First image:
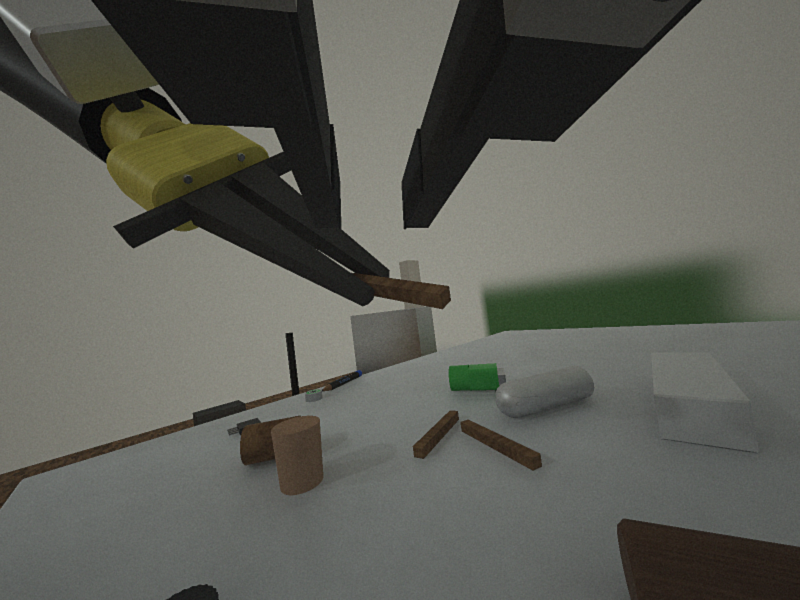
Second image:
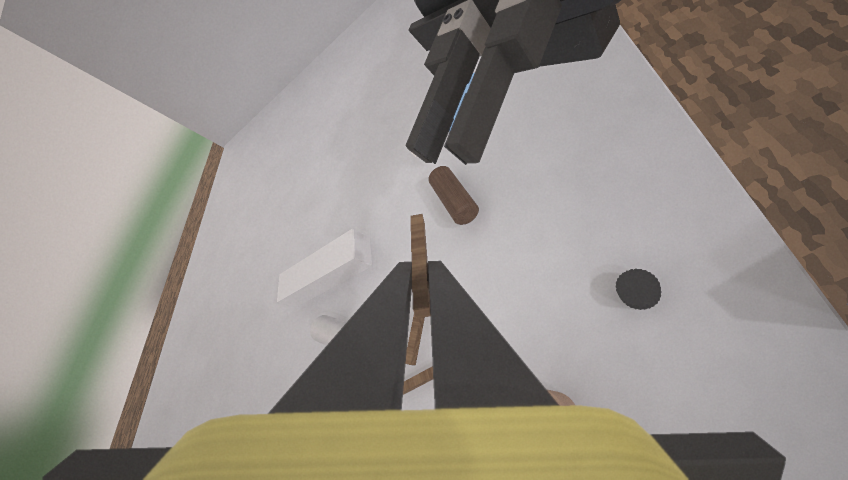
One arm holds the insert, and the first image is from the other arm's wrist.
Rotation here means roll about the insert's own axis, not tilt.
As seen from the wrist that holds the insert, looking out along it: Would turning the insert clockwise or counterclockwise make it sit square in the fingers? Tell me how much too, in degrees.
clockwise, 9°
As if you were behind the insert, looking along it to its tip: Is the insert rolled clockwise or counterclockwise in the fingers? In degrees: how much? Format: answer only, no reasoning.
counterclockwise, 9°
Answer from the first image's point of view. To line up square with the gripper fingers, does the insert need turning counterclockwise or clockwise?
counterclockwise
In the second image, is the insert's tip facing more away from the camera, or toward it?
away
